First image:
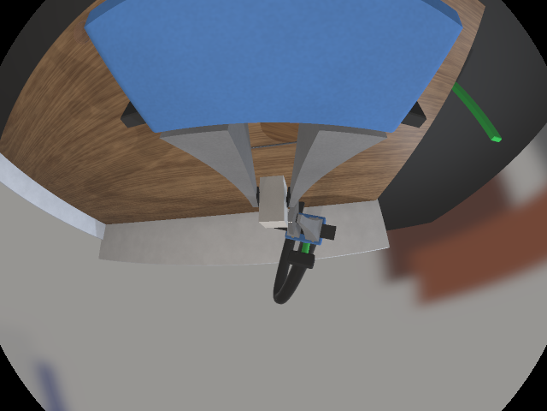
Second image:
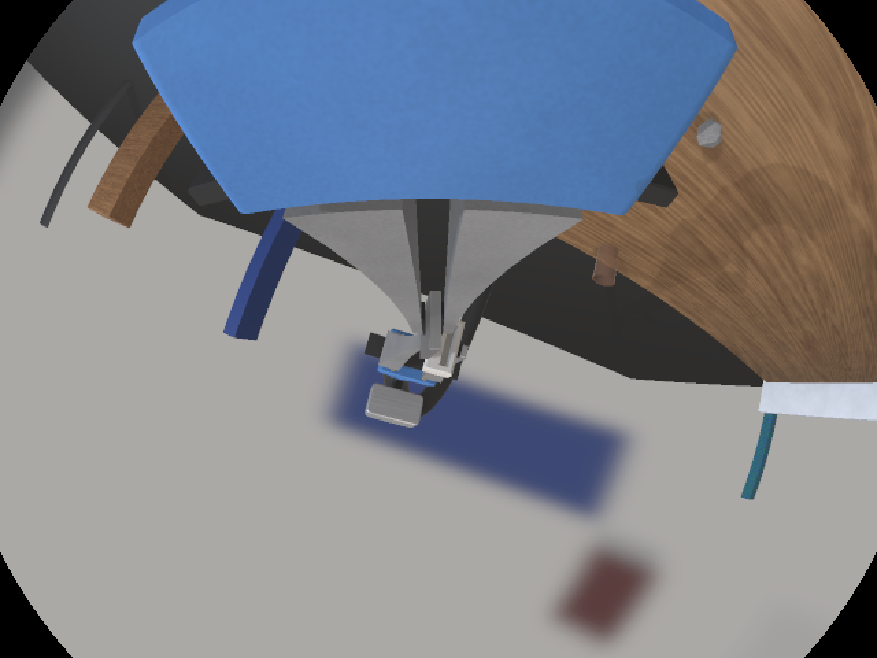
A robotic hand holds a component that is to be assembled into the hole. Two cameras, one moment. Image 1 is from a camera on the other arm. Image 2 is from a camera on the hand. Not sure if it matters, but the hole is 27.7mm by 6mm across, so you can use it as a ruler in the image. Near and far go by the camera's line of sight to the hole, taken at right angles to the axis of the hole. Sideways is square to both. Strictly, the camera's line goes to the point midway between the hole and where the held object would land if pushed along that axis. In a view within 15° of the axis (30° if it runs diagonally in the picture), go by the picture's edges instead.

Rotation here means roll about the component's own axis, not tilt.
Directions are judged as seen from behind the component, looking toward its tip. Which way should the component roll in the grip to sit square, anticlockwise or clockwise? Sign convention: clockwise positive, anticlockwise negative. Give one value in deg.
0
